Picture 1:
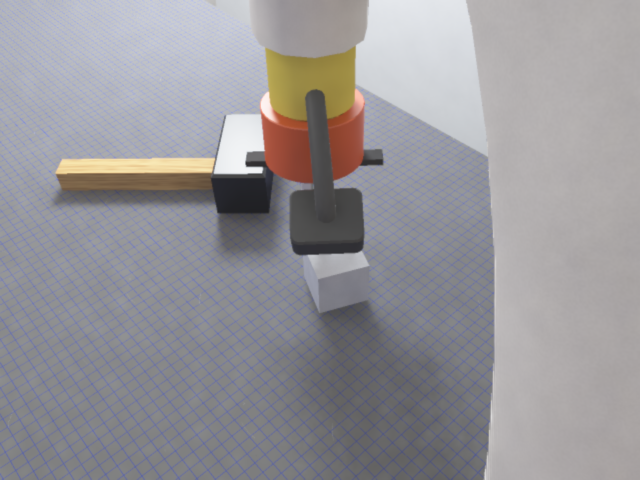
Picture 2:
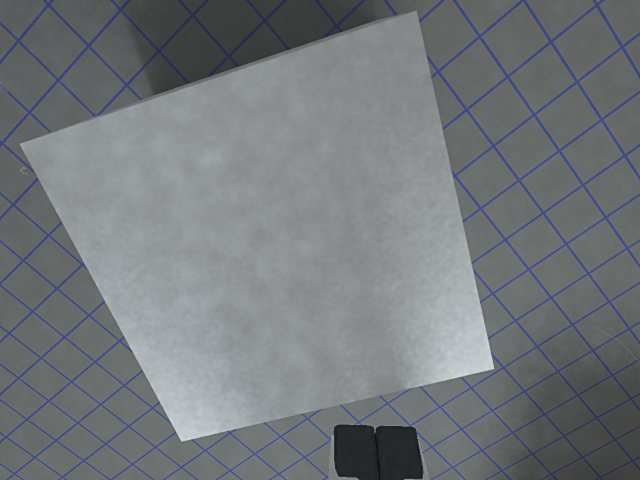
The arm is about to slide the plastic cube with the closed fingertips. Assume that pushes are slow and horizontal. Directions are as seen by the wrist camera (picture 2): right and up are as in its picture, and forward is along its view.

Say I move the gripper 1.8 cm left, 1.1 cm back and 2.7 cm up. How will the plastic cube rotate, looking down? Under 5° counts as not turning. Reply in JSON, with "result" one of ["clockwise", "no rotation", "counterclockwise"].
{"result": "clockwise"}

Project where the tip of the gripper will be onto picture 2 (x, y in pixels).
(273, 302)

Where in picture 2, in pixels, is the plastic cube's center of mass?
(291, 206)

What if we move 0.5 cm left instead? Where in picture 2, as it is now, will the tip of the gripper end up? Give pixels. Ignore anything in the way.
(345, 437)
